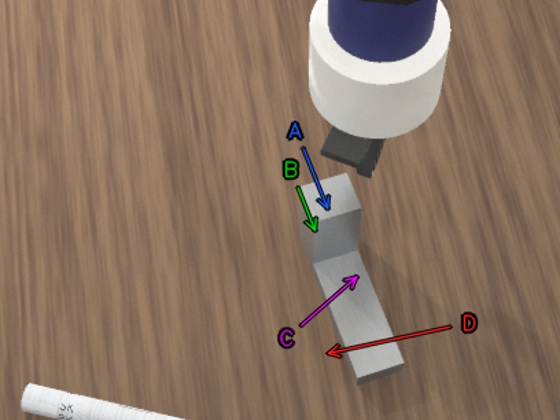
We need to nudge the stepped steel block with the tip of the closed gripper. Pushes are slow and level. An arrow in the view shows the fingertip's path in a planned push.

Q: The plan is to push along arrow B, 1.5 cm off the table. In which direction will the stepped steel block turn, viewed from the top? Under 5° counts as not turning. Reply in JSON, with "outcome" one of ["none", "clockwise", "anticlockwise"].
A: {"outcome": "none"}
